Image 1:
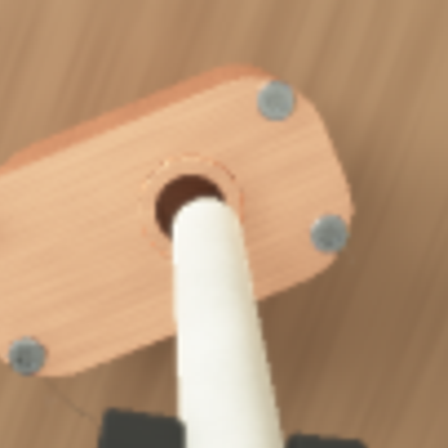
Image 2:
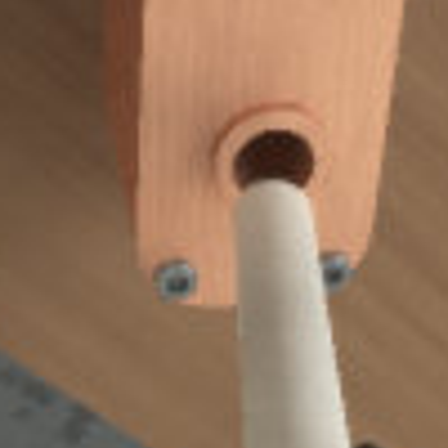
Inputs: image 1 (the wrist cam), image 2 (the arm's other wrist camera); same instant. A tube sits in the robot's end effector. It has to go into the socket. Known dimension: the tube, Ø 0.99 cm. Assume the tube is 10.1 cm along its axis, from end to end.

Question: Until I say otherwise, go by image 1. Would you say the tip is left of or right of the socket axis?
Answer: right

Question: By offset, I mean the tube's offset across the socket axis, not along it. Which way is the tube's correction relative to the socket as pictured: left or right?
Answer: Left

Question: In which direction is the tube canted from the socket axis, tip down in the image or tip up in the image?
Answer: up

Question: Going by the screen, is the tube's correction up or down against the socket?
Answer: The correction is up on the screen.

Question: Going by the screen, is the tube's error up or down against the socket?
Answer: The error is down on the screen.
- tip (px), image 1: (206, 231)
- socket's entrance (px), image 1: (190, 210)
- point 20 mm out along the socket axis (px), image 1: (192, 233)
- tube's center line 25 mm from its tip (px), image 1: (214, 299)
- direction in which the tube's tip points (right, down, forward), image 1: [-0.02, -0.18, 0.98]
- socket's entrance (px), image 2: (273, 166)
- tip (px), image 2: (271, 215)
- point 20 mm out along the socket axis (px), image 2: (308, 247)
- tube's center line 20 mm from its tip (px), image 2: (280, 299)
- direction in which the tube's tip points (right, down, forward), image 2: [-0.14, -0.56, 0.82]
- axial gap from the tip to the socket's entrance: 10.0 mm
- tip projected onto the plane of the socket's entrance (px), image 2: (256, 176)
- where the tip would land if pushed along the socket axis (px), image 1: (205, 220)

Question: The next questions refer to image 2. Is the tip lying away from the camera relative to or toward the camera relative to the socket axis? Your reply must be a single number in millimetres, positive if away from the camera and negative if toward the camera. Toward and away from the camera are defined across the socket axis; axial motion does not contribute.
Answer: 0.4
